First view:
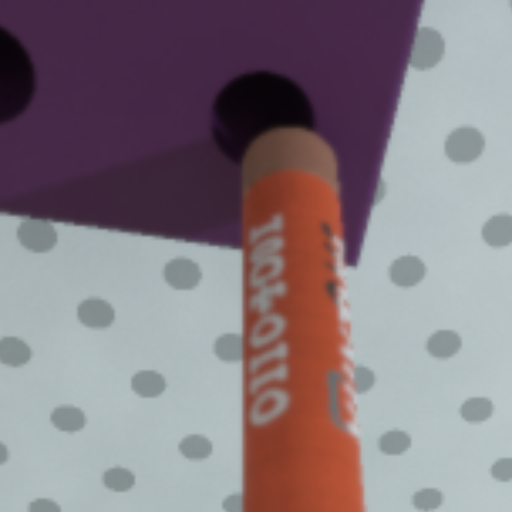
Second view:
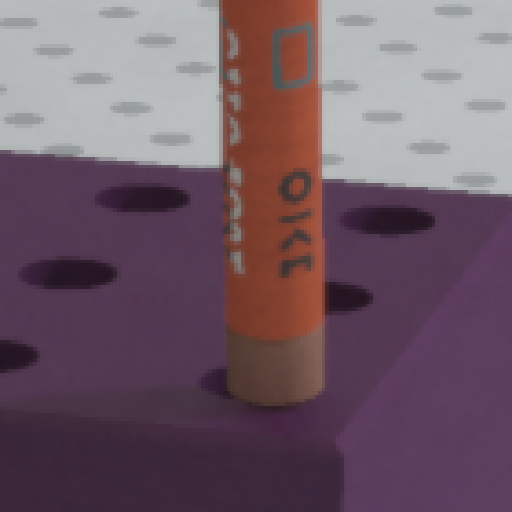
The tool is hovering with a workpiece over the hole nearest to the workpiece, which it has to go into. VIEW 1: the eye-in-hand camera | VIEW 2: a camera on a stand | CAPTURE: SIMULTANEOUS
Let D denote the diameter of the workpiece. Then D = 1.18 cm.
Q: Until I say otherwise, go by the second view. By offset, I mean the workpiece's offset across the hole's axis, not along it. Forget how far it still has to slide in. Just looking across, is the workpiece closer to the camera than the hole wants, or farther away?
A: closer
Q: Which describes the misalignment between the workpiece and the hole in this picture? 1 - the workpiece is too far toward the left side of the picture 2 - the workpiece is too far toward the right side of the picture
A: 2
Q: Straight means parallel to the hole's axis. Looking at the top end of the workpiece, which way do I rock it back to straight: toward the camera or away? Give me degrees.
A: Away from the camera, 8°
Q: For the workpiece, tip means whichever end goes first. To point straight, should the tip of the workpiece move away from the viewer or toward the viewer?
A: toward
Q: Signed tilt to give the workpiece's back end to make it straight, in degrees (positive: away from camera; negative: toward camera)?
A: +8°
